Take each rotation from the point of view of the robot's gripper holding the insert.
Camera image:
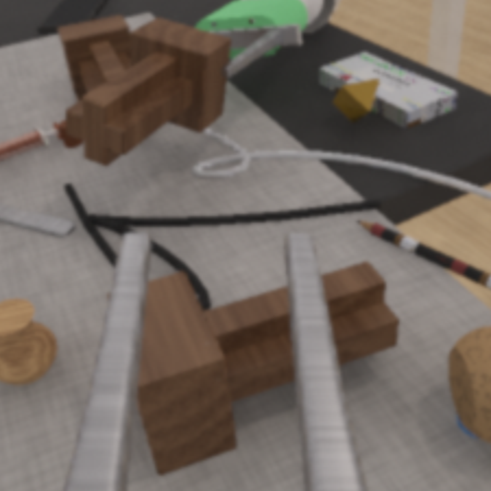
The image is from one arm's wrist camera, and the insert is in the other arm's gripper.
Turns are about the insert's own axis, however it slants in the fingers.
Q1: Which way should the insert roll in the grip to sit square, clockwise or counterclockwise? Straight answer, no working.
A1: Clockwise
